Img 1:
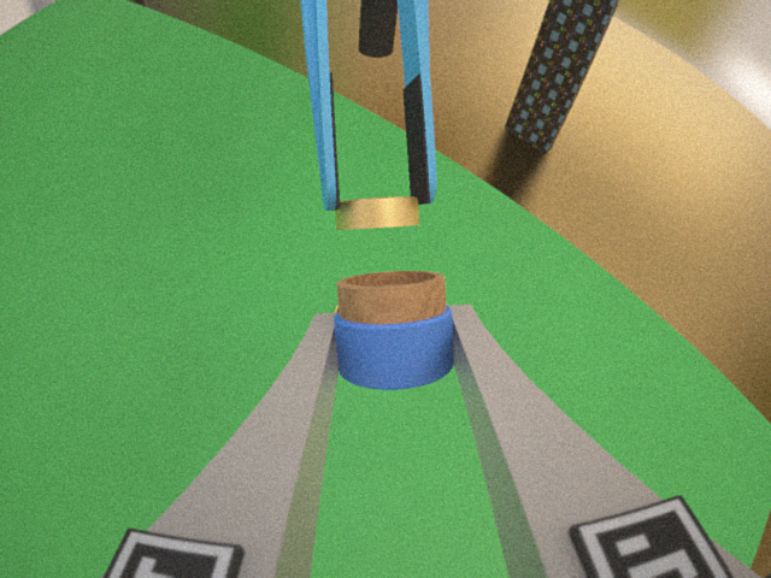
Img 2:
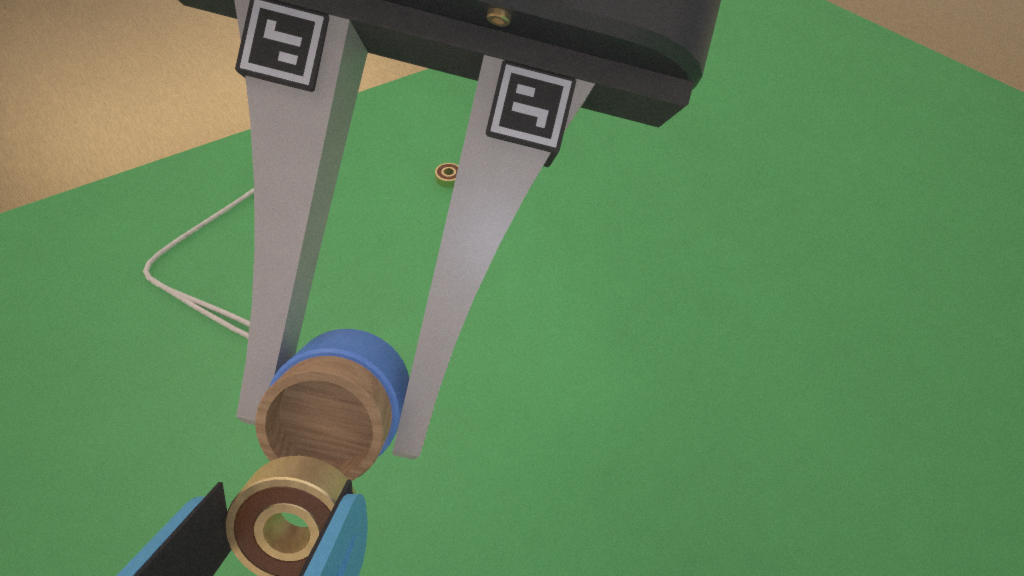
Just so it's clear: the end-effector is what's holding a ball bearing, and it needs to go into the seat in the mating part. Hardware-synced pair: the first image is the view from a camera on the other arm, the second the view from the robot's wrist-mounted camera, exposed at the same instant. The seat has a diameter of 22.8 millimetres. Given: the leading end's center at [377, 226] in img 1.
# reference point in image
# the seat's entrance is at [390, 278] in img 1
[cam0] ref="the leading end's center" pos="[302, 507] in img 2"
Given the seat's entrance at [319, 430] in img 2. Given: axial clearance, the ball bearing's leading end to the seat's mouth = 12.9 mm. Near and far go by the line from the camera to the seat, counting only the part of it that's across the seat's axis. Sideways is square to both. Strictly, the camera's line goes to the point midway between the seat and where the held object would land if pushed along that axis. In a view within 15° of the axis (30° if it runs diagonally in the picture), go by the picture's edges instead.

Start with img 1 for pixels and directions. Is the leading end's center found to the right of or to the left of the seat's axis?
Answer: Left
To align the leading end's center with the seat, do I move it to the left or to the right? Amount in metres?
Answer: Right, 0.003 m
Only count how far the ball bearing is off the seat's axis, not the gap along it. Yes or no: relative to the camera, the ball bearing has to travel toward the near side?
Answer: Yes
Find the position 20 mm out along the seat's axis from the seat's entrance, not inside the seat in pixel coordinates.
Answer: [385, 198]
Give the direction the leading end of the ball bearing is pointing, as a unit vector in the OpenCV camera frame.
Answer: [0.06, 0.98, 0.18]
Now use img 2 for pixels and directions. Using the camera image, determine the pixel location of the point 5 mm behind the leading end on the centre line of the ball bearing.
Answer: [291, 524]
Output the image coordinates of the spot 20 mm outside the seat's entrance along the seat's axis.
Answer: [280, 485]
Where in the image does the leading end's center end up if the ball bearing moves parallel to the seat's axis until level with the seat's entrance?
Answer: [324, 470]
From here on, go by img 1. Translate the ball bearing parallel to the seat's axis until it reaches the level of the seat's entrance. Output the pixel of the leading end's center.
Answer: [380, 273]
